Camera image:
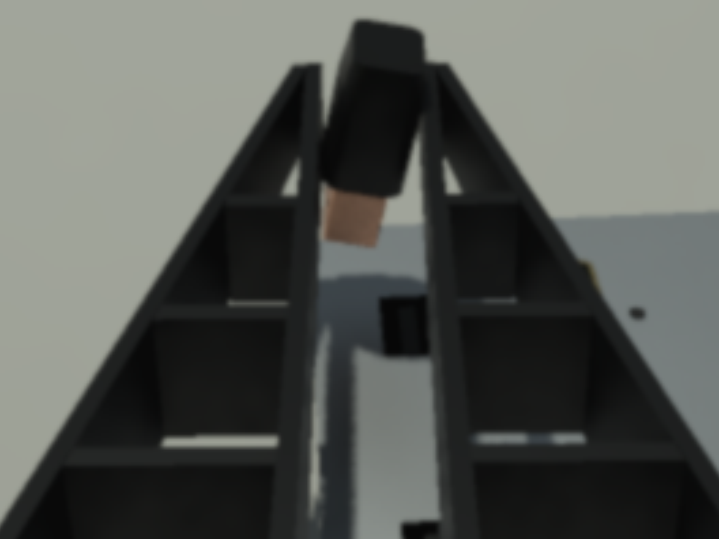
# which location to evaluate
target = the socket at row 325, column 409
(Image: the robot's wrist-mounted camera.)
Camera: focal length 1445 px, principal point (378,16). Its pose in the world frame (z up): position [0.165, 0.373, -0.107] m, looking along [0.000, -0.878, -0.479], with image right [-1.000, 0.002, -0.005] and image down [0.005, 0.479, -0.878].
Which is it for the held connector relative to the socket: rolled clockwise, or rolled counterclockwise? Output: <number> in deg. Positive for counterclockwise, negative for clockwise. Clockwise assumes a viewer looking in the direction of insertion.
-3
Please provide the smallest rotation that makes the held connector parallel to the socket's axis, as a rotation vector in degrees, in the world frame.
[-2, 12, 0]
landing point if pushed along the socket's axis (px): (350,289)
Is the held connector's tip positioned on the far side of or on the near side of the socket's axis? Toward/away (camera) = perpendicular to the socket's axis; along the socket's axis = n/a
far side
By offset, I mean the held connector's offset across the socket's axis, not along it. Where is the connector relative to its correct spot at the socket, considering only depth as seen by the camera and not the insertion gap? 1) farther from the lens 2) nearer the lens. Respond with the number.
1
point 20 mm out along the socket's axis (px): (410,192)
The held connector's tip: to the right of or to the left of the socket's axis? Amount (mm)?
left, 7.4 mm
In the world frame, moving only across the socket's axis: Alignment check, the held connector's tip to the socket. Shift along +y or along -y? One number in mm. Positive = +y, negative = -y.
6.9
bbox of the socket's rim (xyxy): [377, 294, 442, 358]
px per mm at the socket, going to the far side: 5.4
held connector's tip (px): (349,219)
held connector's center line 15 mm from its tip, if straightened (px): (347,117)
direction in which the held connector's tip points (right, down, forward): [-0.20, 0.87, 0.45]
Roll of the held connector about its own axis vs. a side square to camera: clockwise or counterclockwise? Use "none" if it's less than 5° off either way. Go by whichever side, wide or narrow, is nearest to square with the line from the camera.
counterclockwise
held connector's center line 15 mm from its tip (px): (372,117)
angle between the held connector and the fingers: 91°
